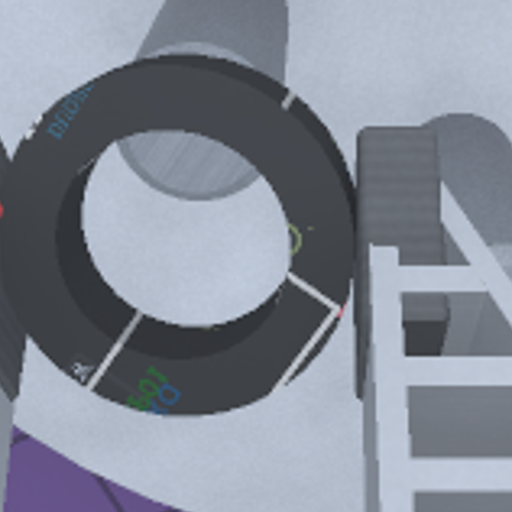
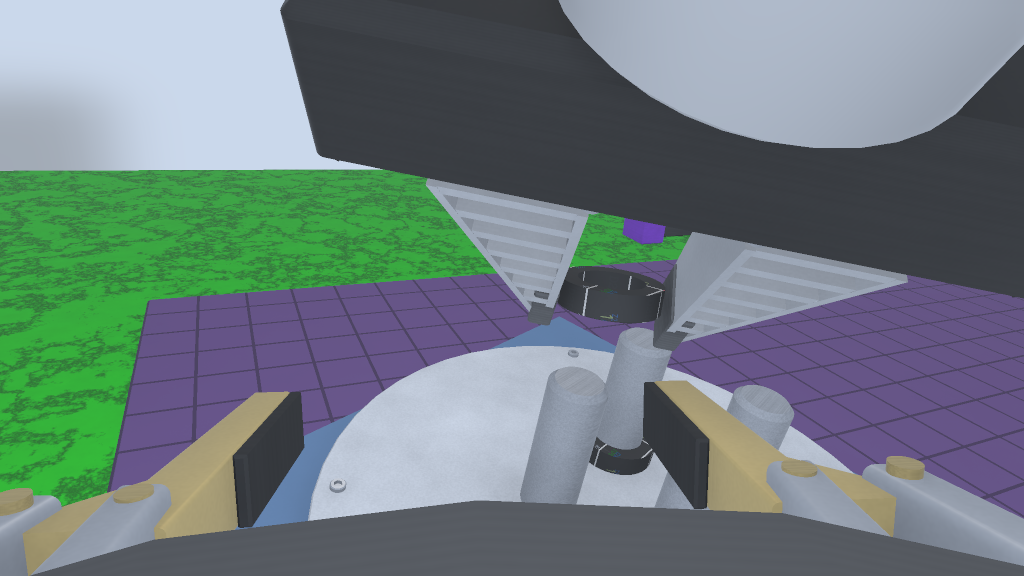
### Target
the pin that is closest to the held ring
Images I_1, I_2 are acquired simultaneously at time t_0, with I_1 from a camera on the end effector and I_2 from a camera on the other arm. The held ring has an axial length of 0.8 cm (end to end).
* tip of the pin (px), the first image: (194, 130)
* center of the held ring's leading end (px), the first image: (190, 222)
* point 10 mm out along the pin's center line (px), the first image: (185, 161)
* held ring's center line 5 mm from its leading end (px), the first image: (179, 237)
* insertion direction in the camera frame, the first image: [0.02, -0.40, 0.92]
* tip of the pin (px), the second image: (579, 380)
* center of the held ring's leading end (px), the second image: (607, 305)
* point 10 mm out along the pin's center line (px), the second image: (586, 354)
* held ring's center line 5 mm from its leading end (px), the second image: (610, 290)
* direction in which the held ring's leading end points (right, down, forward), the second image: [-0.11, 0.96, 0.27]
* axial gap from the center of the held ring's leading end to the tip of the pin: 27.8 mm
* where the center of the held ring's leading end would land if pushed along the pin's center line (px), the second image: (587, 380)
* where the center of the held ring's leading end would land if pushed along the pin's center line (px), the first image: (214, 122)

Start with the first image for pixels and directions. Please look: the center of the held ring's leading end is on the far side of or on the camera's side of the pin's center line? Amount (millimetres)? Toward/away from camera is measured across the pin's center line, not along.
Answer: camera's side, 1.6 mm

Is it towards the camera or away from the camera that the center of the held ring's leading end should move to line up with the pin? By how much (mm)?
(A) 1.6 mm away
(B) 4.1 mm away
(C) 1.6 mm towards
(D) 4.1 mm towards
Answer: A

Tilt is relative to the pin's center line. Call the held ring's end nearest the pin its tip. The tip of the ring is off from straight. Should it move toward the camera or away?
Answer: toward

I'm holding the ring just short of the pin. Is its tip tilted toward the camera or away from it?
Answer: Away from the camera.

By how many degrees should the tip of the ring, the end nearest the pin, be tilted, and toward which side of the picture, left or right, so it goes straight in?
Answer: 7° to the left

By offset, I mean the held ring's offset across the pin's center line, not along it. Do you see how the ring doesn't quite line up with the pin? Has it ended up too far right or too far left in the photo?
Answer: It's ended up too far right.
